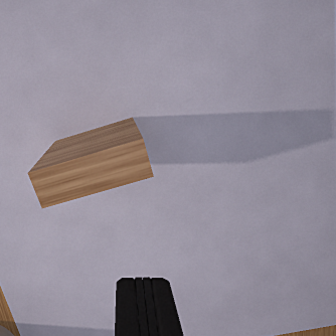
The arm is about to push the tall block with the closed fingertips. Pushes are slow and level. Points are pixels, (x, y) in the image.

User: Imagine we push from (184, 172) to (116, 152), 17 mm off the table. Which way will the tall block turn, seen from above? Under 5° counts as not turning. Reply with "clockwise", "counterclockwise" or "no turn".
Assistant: counterclockwise
